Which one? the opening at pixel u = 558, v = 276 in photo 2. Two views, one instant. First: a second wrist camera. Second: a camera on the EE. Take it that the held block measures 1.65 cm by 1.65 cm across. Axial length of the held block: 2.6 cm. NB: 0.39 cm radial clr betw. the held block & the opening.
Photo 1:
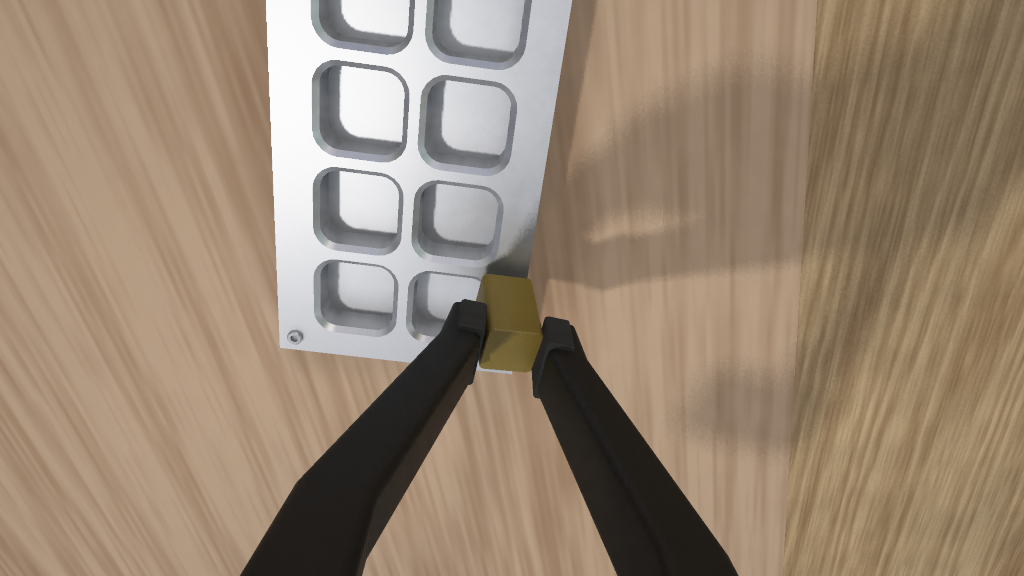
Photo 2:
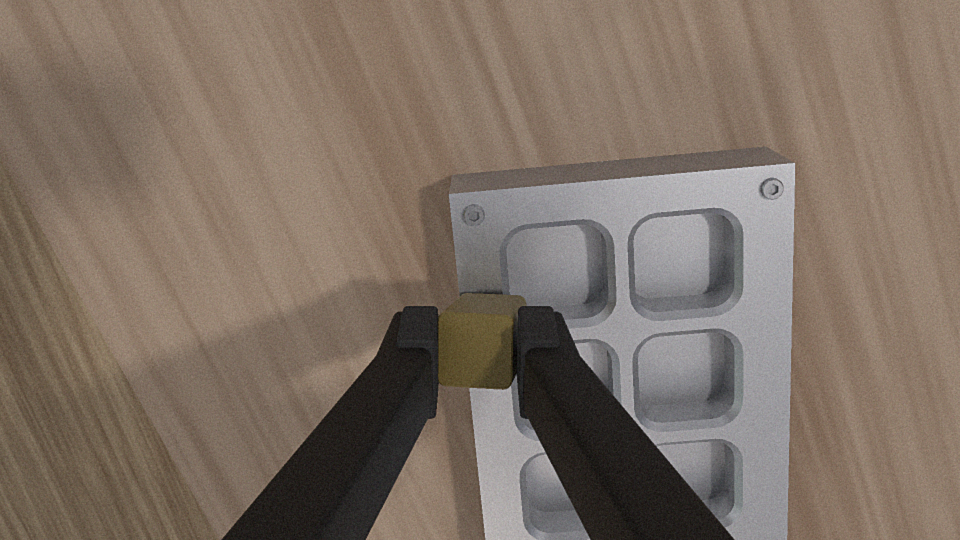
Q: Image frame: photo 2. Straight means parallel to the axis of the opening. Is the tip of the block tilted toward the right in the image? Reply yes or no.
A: yes
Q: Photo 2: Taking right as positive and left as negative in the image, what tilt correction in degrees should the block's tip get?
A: -8°
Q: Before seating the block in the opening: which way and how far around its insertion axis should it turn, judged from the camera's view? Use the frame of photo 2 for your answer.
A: counterclockwise 5°
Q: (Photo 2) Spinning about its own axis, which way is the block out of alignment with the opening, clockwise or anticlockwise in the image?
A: It's out clockwise.
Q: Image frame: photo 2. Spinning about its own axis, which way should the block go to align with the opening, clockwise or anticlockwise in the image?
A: It should go anticlockwise.
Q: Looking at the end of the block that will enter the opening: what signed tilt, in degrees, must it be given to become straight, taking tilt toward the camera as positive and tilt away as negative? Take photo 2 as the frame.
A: 11°
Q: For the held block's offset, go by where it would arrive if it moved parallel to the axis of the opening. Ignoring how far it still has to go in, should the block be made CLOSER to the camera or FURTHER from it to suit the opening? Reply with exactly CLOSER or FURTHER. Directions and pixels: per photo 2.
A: CLOSER
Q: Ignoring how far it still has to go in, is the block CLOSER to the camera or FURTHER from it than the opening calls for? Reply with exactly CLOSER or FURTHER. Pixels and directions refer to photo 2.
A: FURTHER
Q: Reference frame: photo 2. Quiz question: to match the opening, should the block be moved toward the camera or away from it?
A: Toward it
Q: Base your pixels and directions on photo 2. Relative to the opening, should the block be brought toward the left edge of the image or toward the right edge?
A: It should be brought toward the right edge.
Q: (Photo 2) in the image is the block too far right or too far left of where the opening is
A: too far left
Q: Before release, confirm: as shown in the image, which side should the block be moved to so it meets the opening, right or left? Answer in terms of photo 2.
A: Right
